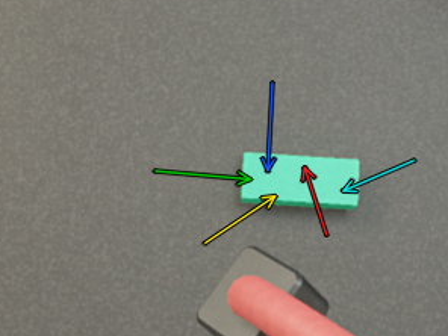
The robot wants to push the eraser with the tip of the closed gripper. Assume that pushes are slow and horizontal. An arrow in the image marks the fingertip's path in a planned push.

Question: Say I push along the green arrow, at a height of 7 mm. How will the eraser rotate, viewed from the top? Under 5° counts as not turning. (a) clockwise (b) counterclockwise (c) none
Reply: c
